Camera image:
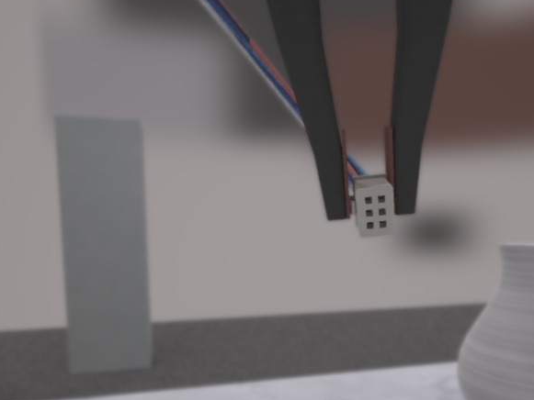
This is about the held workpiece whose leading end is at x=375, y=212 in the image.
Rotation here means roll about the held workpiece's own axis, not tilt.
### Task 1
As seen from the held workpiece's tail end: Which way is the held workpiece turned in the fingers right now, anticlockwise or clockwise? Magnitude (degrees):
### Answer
clockwise, 1°
